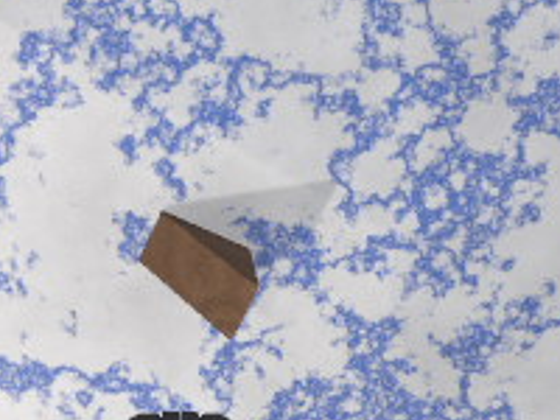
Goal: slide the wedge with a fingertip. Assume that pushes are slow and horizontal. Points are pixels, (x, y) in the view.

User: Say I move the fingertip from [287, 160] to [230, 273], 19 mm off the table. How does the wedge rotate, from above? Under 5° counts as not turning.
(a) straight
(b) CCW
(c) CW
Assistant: c
